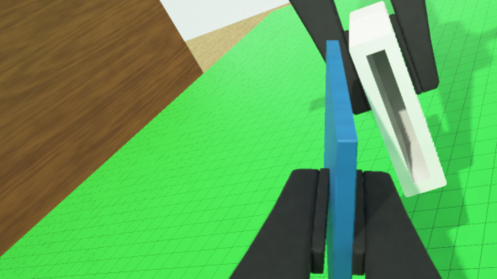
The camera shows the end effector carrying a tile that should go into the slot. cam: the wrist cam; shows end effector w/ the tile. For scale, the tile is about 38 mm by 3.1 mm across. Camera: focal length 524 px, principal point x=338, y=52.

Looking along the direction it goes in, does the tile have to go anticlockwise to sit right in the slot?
Yes
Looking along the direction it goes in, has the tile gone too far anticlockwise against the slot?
No
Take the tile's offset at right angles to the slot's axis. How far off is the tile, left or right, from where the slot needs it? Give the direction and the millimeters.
18.4 mm left
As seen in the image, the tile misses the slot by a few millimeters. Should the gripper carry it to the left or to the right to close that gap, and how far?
To the right, 18.4 mm
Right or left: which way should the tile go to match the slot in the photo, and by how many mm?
Right, 18.4 mm
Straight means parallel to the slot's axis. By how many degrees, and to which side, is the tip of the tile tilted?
4° to the left
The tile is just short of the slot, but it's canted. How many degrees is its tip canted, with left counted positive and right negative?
+4°
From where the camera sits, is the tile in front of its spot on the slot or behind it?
in front
